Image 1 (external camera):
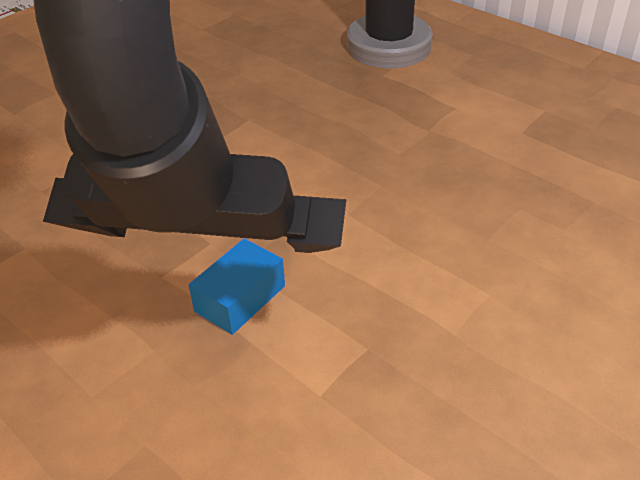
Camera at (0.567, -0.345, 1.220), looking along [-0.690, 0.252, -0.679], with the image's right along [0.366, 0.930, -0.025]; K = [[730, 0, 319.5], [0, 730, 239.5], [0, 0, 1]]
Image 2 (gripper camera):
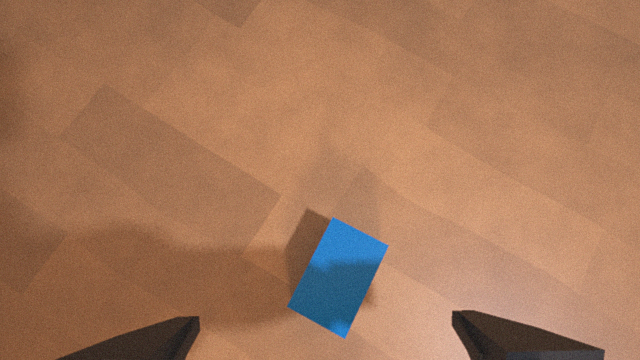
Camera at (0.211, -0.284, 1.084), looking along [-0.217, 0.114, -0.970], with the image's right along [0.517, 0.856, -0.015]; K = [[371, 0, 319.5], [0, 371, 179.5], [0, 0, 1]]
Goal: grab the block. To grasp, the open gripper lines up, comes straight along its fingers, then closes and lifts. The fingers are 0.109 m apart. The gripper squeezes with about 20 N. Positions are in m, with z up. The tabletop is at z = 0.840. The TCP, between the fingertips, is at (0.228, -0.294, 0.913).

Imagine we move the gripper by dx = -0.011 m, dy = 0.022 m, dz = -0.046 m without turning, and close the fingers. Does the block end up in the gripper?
No

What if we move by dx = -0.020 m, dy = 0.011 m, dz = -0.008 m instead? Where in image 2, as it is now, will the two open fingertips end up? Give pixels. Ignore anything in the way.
(206, 269) and (438, 264)

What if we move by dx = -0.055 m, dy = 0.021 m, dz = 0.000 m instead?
(186, 193) and (417, 187)

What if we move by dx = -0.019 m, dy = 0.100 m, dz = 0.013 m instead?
(372, 162) and (620, 156)

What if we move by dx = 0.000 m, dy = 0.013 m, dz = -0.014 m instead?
(234, 303) and (463, 298)

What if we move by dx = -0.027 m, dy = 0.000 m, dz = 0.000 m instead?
(173, 268) and (415, 262)

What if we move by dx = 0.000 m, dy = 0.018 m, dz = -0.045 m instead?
(255, 294) and (450, 289)

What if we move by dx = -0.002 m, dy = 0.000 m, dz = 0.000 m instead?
(198, 318) and (448, 313)
